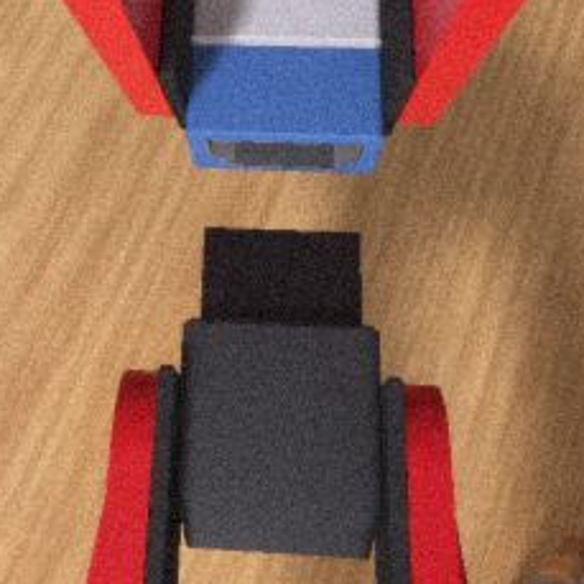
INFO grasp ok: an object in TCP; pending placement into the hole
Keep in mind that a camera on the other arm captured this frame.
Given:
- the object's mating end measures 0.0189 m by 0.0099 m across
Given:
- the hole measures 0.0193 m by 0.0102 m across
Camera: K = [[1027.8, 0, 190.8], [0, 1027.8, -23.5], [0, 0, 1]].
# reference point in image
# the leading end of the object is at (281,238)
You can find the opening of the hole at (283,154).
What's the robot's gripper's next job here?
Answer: It's lined up and straight, so slide it straight in.

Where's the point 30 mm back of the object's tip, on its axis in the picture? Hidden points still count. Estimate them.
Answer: (277,506)

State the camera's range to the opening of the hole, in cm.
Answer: 13.7 cm

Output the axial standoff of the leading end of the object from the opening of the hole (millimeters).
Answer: 11 mm

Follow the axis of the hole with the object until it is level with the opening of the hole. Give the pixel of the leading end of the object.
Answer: (283,154)

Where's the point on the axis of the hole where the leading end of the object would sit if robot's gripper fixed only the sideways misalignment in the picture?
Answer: (282,238)

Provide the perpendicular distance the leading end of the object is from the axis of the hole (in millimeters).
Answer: 0 mm
